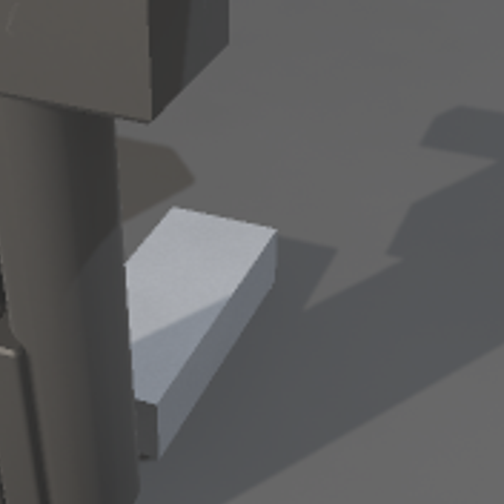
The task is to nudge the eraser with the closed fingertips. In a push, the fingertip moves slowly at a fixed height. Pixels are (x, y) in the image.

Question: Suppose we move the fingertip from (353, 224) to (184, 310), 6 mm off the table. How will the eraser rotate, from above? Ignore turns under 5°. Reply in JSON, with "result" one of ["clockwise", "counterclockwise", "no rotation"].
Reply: {"result": "counterclockwise"}
